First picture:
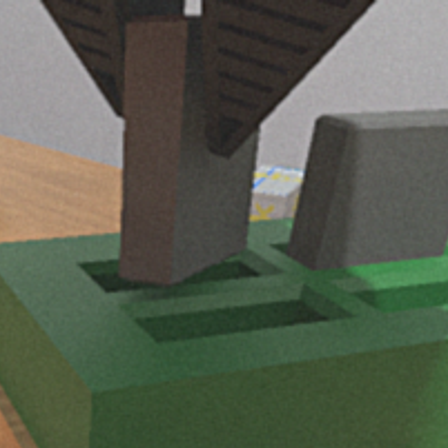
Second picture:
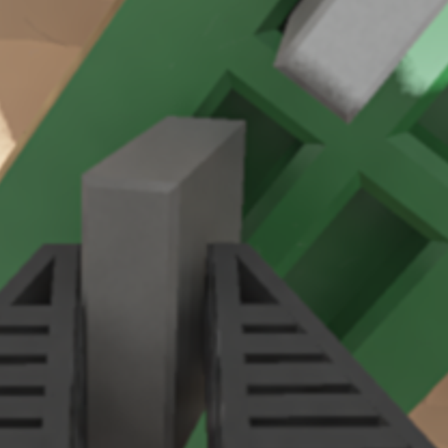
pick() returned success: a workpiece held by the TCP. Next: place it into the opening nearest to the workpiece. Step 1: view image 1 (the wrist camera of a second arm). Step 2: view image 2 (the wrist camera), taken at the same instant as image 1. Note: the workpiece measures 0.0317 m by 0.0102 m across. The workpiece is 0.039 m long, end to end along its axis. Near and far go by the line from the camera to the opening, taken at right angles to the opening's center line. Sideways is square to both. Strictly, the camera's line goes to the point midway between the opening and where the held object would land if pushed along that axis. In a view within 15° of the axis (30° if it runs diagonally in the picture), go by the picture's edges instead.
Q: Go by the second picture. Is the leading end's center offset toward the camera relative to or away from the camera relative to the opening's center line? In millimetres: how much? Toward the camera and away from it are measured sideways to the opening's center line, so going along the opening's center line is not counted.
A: 1 mm away
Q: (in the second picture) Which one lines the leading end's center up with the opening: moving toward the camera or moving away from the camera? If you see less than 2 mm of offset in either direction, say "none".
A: none
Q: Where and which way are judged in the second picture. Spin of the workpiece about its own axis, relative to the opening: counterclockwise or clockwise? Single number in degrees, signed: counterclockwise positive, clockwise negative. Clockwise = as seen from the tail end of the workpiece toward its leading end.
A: 35
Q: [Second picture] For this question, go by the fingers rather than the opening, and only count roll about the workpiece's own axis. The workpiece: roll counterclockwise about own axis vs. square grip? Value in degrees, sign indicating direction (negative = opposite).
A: -1
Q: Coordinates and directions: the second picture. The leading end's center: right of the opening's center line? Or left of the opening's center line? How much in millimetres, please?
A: 3 mm right
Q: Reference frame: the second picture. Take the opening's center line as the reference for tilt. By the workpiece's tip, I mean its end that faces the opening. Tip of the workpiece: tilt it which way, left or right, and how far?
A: 6° to the left
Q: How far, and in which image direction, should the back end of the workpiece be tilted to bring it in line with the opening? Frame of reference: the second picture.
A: 6° to the right
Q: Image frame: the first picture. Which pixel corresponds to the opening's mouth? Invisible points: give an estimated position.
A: [181, 268]
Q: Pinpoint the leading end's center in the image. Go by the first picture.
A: [186, 266]
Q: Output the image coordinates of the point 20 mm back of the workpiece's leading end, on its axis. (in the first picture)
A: [195, 147]
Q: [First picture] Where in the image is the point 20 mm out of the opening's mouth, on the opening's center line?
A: [195, 154]
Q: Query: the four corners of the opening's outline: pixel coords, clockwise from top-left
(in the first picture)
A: [88, 265], [241, 250], [273, 270], [112, 288]
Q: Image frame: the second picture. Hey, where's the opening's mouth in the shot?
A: [190, 217]
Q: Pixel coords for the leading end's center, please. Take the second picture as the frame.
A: [203, 236]
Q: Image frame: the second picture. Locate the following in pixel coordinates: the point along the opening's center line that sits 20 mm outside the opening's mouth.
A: [168, 268]
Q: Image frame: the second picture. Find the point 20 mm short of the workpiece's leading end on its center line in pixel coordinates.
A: [168, 279]
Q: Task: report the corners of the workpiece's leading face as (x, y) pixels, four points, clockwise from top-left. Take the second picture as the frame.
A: [175, 122], [239, 126], [230, 344], [170, 338]
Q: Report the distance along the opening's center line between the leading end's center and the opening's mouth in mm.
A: 1 mm
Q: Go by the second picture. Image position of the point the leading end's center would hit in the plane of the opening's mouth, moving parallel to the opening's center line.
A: [205, 232]
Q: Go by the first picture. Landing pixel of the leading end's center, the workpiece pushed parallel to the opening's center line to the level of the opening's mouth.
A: [185, 273]
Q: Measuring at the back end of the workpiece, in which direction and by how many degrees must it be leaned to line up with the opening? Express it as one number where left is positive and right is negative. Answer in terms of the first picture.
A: -3°
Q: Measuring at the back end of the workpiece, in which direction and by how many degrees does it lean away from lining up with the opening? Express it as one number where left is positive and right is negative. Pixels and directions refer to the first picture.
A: +3°
